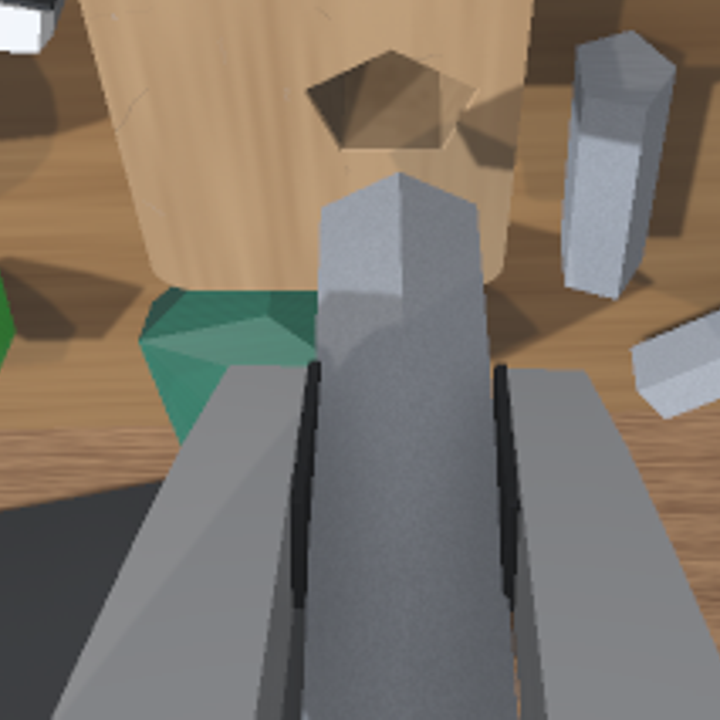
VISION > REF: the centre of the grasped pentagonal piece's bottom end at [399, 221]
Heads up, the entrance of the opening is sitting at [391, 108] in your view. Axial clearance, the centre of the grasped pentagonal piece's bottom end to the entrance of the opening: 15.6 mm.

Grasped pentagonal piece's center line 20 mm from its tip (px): [402, 389]
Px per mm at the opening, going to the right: 8.2
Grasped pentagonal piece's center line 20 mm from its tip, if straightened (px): [398, 393]
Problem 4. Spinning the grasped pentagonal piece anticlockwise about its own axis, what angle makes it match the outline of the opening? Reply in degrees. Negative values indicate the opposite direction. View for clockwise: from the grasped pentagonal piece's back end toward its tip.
0
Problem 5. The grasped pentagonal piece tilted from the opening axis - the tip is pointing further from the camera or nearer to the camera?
Further
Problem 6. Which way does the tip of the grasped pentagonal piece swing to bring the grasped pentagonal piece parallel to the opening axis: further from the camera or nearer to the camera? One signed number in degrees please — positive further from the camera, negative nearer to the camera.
-3
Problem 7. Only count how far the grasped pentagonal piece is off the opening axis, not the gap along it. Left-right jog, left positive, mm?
1 mm
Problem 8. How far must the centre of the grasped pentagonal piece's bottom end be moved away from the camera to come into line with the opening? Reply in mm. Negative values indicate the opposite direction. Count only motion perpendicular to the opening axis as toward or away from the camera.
0
